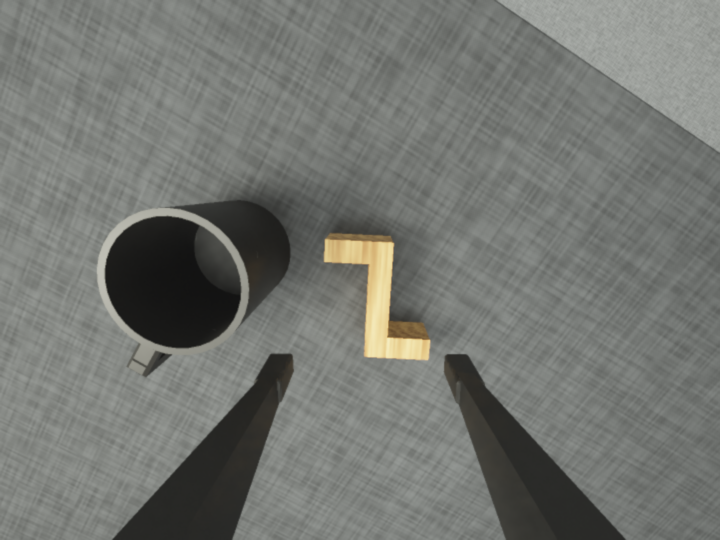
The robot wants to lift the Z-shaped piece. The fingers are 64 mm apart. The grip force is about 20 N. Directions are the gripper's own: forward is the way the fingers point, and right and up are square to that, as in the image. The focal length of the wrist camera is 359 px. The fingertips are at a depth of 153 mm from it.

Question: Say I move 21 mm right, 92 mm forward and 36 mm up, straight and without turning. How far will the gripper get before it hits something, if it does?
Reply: About 92 mm

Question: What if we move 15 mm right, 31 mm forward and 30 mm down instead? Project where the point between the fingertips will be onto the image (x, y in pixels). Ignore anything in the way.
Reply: (397, 387)

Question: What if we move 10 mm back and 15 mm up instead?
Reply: (368, 341)

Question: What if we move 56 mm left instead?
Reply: (237, 363)

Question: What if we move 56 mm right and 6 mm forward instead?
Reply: (496, 357)
